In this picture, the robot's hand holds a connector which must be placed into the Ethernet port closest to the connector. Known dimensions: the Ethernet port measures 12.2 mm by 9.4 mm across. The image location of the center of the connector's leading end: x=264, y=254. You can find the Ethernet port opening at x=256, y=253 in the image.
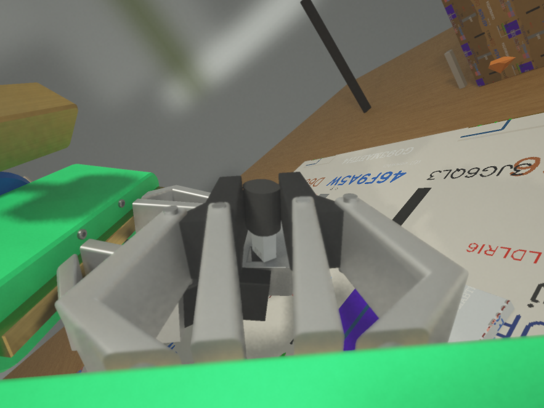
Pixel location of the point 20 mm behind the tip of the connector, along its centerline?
x=262, y=217
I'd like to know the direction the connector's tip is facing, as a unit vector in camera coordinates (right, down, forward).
[0.02, 0.91, 0.41]
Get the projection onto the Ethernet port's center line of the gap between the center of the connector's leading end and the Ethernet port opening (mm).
0.3
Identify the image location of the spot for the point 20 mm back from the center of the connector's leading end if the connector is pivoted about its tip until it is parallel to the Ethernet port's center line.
x=261, y=217
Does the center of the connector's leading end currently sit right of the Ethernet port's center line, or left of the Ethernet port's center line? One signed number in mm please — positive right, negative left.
3.7
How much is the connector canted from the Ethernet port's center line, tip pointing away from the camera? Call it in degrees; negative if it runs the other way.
0
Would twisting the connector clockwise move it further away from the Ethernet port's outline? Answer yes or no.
No
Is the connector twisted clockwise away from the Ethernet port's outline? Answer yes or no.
No
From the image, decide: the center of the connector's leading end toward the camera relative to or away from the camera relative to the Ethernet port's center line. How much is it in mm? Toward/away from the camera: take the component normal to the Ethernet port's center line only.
1.2 mm toward
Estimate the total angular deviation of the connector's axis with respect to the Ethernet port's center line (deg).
1
